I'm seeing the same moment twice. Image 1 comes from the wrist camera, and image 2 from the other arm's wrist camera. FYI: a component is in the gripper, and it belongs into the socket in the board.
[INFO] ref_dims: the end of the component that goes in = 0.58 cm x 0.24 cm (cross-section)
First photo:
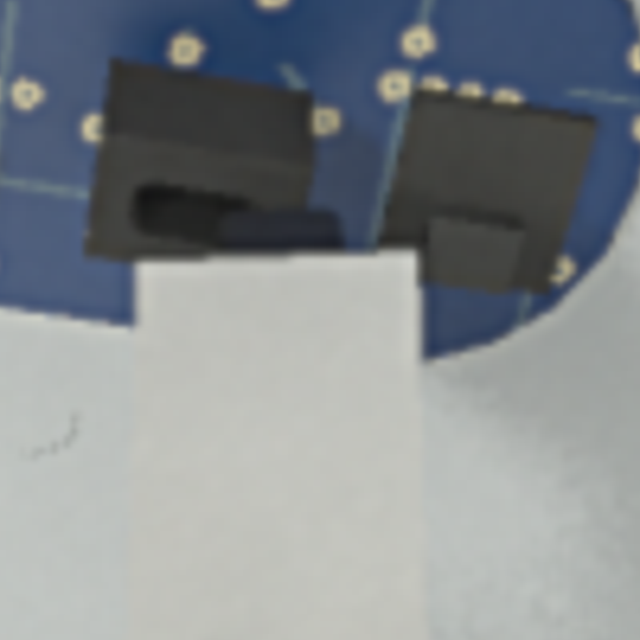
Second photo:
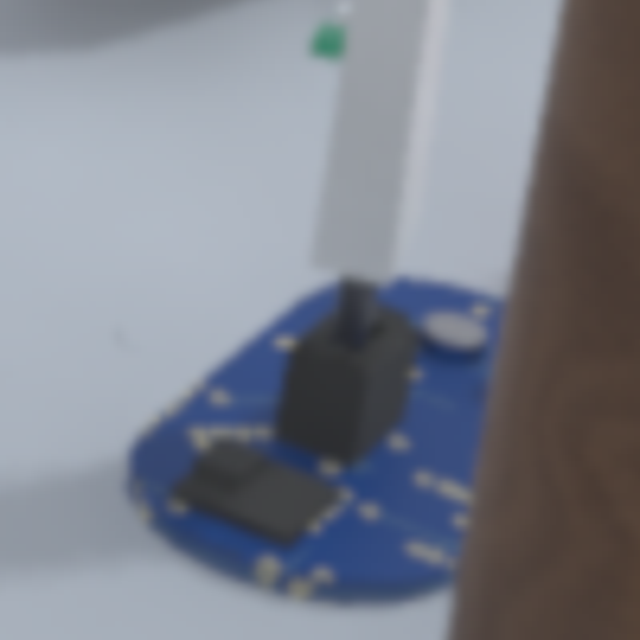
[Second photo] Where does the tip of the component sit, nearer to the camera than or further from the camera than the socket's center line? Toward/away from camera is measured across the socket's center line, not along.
Nearer
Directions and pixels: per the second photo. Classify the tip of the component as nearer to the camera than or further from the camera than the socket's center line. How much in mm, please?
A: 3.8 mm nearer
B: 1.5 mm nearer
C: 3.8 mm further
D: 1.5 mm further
A
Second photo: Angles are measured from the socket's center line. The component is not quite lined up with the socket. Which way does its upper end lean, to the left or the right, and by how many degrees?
To the left, 2°
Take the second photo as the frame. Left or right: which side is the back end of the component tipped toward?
Left
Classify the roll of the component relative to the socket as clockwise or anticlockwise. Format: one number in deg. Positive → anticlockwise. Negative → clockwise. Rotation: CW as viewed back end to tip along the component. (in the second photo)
13
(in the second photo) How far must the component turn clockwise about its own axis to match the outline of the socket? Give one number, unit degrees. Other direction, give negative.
13
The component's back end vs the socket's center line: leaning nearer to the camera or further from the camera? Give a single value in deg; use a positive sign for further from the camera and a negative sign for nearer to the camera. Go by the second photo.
0
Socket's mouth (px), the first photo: (197, 216)
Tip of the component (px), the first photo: (280, 231)
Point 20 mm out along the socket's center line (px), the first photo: (182, 460)
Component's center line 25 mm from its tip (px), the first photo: (279, 575)
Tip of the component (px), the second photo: (351, 332)
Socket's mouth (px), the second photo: (356, 332)
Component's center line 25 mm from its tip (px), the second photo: (399, 15)
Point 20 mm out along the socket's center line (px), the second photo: (402, 86)
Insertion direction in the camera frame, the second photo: [-0.13, 0.95, 0.29]
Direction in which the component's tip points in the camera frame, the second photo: [-0.10, 0.95, 0.28]
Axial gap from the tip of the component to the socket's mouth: 1.9 mm
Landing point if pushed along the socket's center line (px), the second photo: (347, 354)
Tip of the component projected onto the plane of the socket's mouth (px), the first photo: (280, 211)
